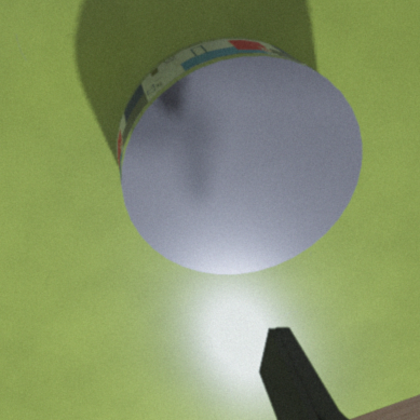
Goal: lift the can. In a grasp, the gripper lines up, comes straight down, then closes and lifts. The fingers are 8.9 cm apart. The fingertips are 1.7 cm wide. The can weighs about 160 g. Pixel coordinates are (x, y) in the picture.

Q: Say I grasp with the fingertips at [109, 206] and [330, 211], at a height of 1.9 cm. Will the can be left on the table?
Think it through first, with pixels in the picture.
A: Way in: clear.
The fingers overlap it by 1.6 cm from their tips.
Width at the pads: 7.9 cm
Once gripped, the pads press on it about 20° from head-on.
Weight: about 160 g
Center of mass: [228, 157], 2.2 cm horizontally from the middle of where it's gripped
The pads can hold that.
Answer: No.
